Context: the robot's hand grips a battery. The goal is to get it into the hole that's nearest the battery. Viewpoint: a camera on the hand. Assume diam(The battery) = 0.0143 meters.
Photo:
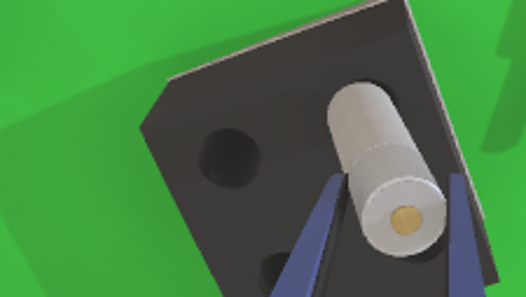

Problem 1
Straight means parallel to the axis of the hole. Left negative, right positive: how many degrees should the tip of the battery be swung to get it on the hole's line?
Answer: 9°

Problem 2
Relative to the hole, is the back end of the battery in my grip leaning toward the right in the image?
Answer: Yes

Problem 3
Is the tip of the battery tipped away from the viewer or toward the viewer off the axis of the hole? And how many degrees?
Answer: 0°

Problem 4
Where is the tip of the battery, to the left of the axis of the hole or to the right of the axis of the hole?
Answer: left

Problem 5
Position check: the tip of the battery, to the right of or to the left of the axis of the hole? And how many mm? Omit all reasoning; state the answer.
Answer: left, 1.5 mm

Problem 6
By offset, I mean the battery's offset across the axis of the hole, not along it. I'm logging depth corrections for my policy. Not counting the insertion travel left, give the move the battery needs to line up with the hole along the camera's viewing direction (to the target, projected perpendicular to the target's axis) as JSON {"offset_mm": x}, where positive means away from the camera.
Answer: {"offset_mm": 1.6}

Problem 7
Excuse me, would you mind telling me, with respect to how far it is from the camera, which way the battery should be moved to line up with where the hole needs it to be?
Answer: Farther from the camera
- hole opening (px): x=367, y=110
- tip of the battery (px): x=360, y=113
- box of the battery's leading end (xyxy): [327, 82, 393, 145]
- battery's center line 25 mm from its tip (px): x=379, y=159
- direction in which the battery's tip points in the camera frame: [-0.25, -0.34, 0.91]
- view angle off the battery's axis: 21°
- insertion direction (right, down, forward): [-0.11, -0.35, 0.93]
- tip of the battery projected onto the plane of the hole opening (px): x=360, y=104
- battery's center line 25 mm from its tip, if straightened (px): x=359, y=160
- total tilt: 9°
